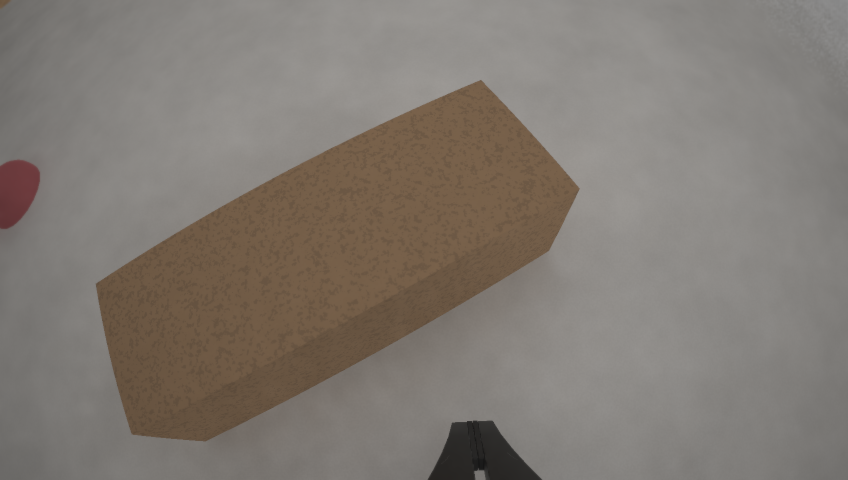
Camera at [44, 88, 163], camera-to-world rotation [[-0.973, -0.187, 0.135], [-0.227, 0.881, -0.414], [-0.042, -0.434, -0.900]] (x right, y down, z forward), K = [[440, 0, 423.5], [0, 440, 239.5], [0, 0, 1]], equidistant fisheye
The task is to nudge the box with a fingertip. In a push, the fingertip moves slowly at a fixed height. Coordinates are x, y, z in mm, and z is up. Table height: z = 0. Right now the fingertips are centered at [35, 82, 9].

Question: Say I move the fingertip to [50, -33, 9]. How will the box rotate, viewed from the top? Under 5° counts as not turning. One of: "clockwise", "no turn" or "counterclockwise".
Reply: counterclockwise

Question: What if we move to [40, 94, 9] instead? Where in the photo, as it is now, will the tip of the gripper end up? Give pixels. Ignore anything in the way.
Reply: [450, 454]
